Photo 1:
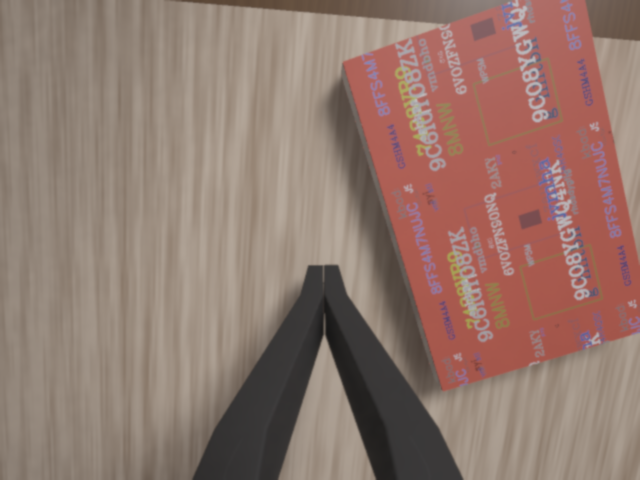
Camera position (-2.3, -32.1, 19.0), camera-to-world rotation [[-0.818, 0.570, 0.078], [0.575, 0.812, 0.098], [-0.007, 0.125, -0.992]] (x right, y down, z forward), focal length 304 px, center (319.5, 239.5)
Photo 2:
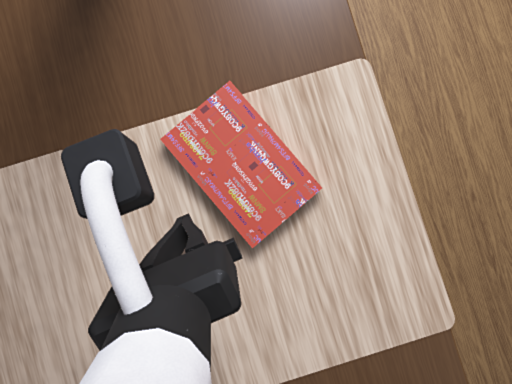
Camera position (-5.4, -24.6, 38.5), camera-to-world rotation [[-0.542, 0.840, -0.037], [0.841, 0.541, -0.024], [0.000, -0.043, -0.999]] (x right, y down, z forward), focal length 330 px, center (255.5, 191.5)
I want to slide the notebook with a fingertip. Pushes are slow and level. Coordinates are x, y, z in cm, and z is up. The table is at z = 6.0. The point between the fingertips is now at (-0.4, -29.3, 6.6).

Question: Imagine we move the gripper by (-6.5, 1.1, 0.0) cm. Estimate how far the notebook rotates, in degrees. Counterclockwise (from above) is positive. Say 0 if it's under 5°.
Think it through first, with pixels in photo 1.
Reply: The push goes from (323, 284) to (471, 217).
In photo 1, it goes mostly right.
The center of mass is at (497, 201).
The push's line passes through the center of mass.
Pushing right, through the center of mass, slides it with almost no turn.
Answer: 0
